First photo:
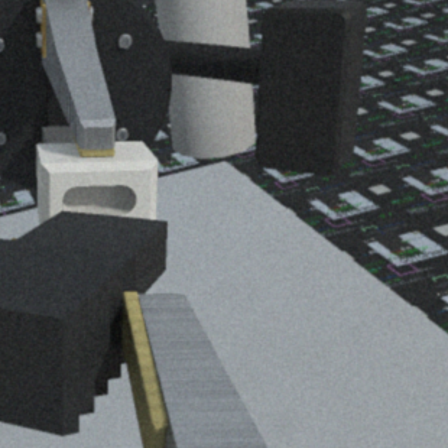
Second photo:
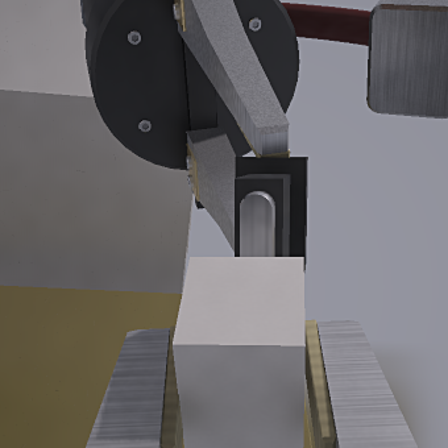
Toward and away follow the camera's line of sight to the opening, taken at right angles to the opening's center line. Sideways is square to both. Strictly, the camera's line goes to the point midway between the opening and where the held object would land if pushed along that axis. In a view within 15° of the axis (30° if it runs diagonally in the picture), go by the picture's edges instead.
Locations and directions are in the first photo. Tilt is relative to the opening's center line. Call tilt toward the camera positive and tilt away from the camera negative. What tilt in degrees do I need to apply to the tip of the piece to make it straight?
+14°
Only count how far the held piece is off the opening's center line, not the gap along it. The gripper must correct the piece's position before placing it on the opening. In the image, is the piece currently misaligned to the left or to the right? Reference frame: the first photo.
To the right
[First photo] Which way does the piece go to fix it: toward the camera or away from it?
Toward the camera, 1 mm.
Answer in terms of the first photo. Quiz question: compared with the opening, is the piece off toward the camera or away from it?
Away from it
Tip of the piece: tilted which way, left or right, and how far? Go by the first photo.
23° to the right
